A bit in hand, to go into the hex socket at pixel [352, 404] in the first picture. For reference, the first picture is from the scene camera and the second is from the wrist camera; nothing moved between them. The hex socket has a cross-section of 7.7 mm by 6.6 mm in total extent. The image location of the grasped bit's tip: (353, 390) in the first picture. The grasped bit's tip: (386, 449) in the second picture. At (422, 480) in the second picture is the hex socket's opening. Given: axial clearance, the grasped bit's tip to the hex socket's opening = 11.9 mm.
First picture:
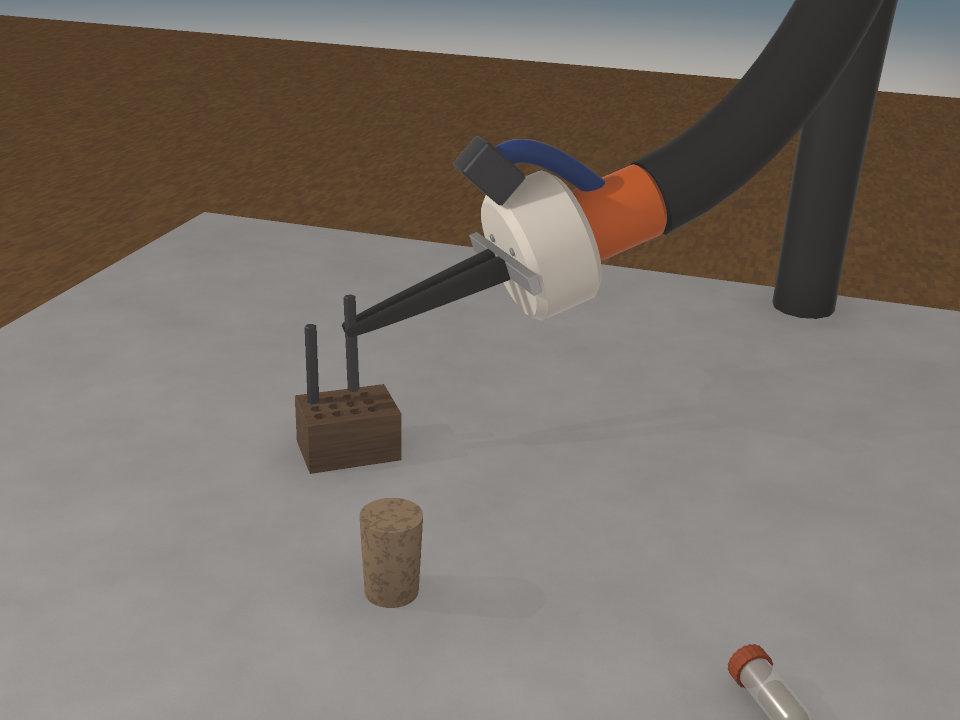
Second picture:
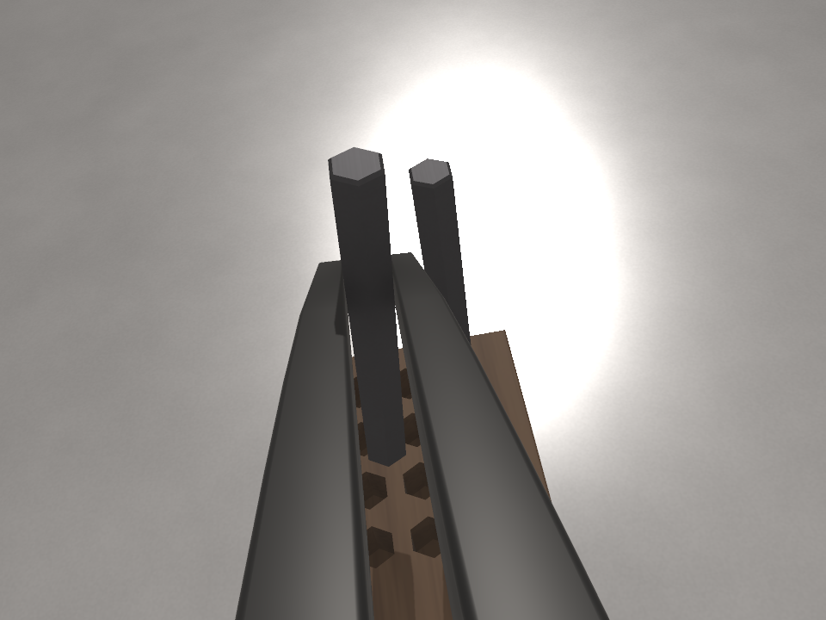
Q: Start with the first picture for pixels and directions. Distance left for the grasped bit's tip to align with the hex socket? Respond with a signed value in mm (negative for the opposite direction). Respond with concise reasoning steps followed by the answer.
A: Tip at (353, 390), hex socket at (352, 404)
Gap along the axis ≈ 11.9 mm
Pushed straight in, it lands at (353, 407)
Its miss has a component of 1.9 px right
Scale that way ≈ 1.66 px/mm
Offset = 1.9 / 1.66 = 1.1 mm
Answer: 1.1
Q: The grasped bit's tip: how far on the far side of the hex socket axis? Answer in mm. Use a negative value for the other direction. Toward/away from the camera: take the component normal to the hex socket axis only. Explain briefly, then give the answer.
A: The first picture: tip at (353, 390), hex socket at (352, 404)
The second picture: tip at (386, 449), hex socket at (422, 480)
Let g be the gap along the axis, d the offset away from the first picture's camera, and s the offset to the right in the first picture
s ≈ 1.1 mm
In the first picture it looks 8.4 mm out along the axis: 0.88 g + 0.47 d = 8.4
In the second picture it looks -4.7 mm across the axis (right is positive): 0.96 d - 0.28 s = -4.7
Solving: g = 12.0 mm, d = -4.6 mm
Answer: -4.6
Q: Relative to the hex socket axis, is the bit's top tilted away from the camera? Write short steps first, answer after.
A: Tip at (353, 390)
50 mm back along its center line: (350, 310)
If it were straight, that would be at (352, 313)
The difference has a component of 2.8 px away from the camera
At about 0.68 px/mm, that's 2.8 / 0.68 = 4.1 mm
Its top leans asin(4.1 / 50) = 5° that way, so its tip points towards the camera
Answer: yes
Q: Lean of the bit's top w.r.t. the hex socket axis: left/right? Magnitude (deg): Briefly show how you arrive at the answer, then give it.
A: Tip at (353, 390)
50 mm back along its center line: (350, 310)
If it were straight, that would be at (352, 313)
The difference has a component of 1.8 px left
At about 1.73 px/mm, that's 1.8 / 1.73 = 1.0 mm
Its top leans asin(1.0 / 50) = 1° that way, so its tip points right
Answer: left, 1 degree
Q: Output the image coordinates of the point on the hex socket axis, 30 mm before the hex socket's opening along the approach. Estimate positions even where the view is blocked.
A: (351, 359)
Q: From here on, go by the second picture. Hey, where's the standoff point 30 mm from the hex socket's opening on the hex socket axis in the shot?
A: (400, 379)
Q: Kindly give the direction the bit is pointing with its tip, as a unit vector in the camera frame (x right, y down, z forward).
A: [0.03, 0.67, 0.74]
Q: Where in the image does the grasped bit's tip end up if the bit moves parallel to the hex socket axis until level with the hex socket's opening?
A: (396, 485)
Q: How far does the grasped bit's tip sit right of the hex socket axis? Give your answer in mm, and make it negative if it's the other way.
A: -4.7
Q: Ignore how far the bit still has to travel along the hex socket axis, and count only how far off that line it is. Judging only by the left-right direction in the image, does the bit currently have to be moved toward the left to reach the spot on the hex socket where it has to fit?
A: No
